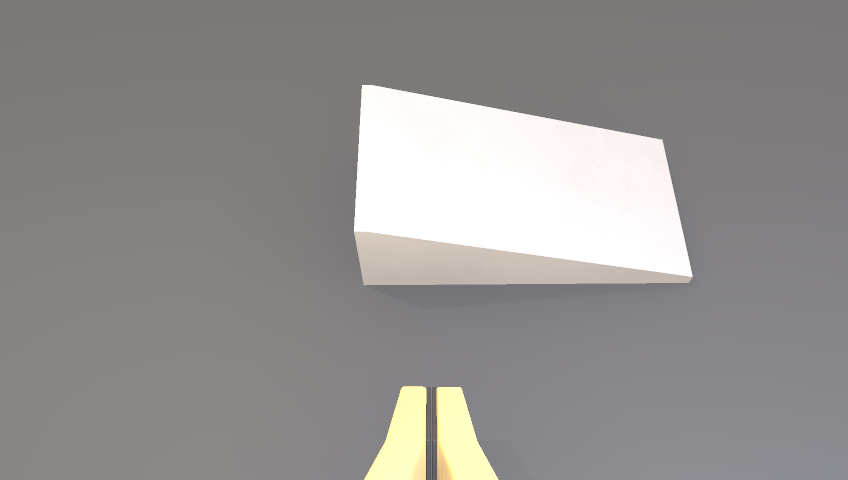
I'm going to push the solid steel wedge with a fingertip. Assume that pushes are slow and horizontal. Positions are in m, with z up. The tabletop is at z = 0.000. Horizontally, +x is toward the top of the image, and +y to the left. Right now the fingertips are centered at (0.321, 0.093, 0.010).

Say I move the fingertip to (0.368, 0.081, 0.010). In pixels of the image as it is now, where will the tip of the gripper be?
(483, 222)

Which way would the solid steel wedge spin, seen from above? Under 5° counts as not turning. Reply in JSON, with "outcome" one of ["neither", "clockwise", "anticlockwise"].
{"outcome": "neither"}
